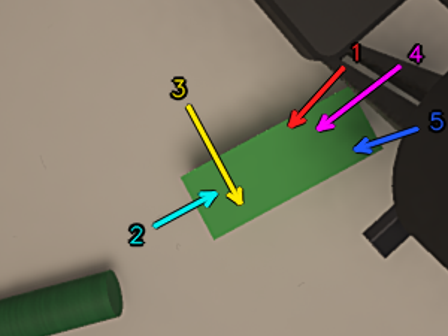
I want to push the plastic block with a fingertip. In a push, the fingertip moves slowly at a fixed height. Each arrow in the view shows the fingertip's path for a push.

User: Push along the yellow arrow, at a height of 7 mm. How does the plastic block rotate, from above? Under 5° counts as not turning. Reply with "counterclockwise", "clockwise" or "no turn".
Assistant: counterclockwise
